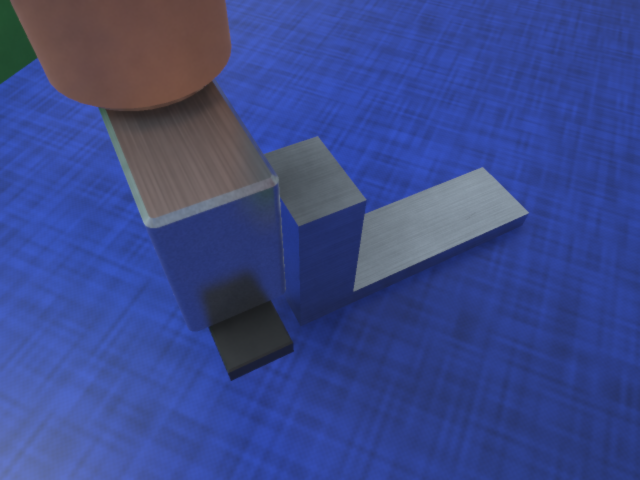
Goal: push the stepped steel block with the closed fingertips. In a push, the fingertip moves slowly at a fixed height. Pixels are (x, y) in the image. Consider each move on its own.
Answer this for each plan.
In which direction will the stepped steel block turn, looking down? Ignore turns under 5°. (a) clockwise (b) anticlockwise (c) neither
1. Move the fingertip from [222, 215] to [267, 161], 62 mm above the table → a
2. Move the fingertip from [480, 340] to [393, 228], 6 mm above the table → b
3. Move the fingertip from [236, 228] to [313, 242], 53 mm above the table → b
